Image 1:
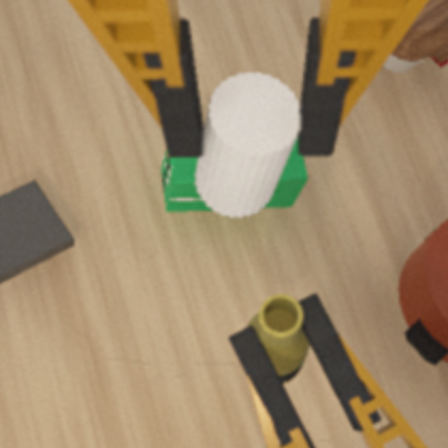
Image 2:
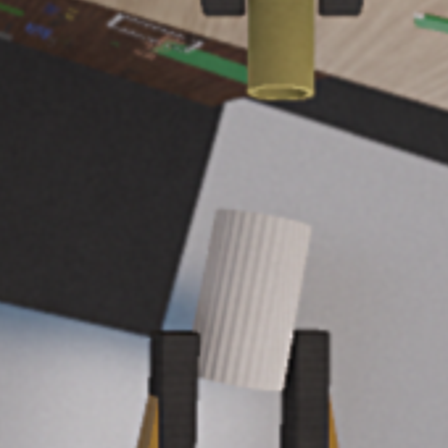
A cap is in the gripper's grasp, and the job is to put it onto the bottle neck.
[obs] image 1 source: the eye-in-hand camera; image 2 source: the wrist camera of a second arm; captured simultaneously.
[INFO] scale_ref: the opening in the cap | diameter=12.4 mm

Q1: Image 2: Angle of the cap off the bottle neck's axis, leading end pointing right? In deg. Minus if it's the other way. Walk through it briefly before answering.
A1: Leading end at [263, 218]
30 mm back along its center line: [233, 377]
If it were straight, that would be at [261, 380]
The difference has a component of 27.8 px left
At about 5.45 px/mm, that's 27.8 / 5.45 = 5.1 mm
Its rear end leans asin(5.1 / 30) = 10° that way, so its leading end points right
Answer: 10
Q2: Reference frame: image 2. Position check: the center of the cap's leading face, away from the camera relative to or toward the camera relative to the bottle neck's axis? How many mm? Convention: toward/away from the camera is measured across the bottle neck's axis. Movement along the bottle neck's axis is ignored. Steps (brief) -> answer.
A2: Leading end at [263, 218], bottle neck at [280, 93]
Gap along the axis ≈ 17.7 mm
Pushed straight on, it lands at [265, 126]
Its miss has a component of 32.6 px away from the camera
Scale that way ≈ 1.09 px/mm
Offset = 32.6 / 1.09 = 29.9 mm
Answer: away, 29.9 mm
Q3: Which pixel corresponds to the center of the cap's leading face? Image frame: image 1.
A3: [234, 180]
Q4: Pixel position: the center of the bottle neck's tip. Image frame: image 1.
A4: [280, 315]
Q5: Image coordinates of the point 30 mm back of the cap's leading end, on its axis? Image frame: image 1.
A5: [255, 114]
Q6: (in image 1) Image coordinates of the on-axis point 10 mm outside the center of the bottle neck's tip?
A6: [282, 306]
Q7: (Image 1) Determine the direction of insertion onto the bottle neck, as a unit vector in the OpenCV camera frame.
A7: [0.00, 0.25, 0.97]
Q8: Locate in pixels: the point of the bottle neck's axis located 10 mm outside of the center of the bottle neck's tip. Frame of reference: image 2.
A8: [279, 155]
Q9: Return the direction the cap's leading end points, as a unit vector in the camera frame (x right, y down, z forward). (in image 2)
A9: [0.18, -0.98, 0.13]
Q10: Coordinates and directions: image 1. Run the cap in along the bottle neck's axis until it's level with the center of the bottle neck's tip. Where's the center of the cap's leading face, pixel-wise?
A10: [236, 206]
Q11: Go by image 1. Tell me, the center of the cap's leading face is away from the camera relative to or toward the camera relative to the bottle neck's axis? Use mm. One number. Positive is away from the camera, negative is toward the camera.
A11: 27.7
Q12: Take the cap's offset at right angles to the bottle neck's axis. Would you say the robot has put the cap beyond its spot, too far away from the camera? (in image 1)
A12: Yes
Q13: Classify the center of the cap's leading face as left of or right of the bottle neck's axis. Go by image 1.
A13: left
